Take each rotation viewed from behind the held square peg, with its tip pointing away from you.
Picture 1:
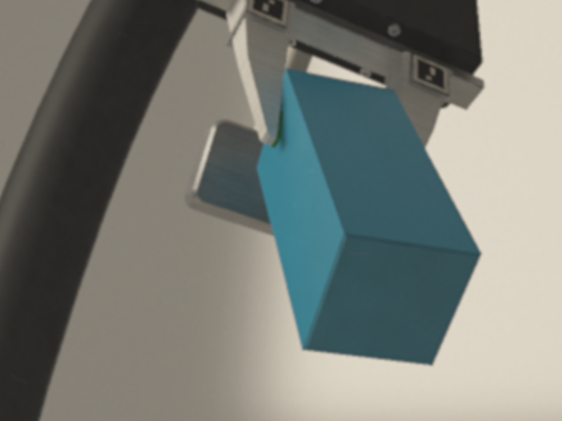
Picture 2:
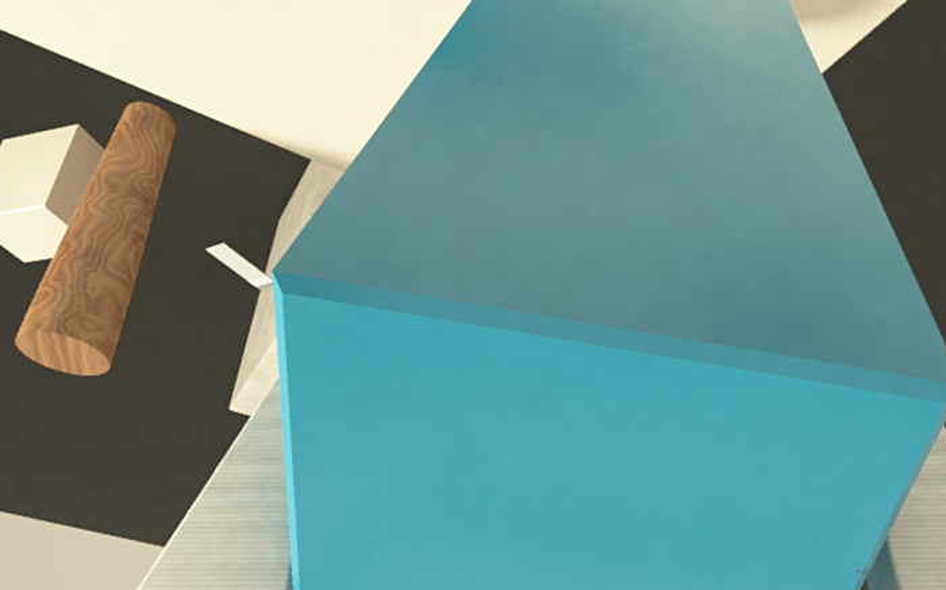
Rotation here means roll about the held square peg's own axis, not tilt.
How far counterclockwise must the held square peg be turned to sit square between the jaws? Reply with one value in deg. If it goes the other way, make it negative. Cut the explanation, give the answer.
9
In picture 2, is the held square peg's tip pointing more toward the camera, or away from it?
away
